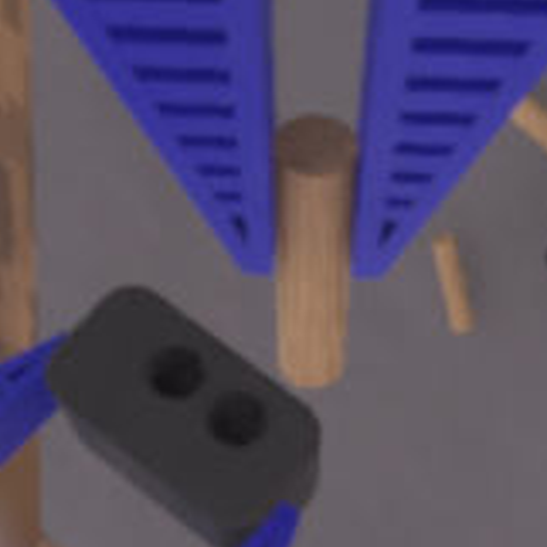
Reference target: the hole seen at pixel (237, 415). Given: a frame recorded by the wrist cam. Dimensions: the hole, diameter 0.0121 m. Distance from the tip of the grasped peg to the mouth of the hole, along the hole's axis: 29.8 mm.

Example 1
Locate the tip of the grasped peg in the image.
(311, 361)
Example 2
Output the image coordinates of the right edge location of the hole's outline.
(266, 414)
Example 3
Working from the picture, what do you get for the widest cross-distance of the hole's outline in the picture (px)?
58 px
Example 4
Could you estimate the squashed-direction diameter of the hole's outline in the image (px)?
54 px
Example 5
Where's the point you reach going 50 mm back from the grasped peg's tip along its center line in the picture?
(315, 149)
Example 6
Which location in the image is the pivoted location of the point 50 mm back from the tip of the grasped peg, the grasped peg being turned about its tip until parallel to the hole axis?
(316, 208)
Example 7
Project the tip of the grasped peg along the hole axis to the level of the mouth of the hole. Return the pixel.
(309, 419)
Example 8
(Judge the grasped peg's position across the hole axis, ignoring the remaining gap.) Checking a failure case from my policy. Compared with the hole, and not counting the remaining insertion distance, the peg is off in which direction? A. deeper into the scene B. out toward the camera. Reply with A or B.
B
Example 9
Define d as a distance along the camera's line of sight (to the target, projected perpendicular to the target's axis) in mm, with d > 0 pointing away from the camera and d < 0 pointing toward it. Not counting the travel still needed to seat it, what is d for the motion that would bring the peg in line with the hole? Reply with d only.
1.7
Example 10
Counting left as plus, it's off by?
-15.0 mm
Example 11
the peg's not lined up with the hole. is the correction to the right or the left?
to the left
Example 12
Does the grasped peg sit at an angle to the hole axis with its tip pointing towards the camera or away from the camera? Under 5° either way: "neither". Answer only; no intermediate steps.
Towards
